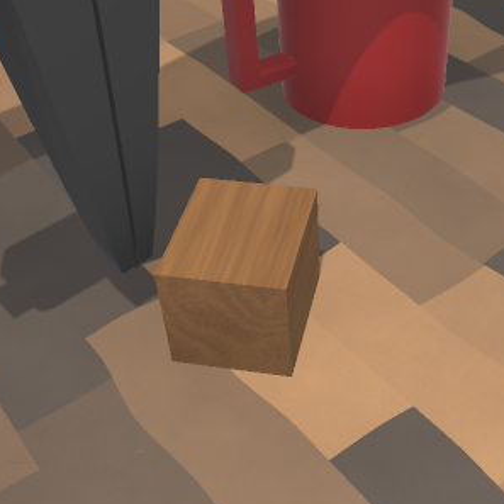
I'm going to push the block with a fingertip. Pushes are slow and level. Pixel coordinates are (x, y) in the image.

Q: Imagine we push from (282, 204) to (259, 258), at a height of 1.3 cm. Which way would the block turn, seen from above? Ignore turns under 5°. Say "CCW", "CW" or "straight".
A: straight
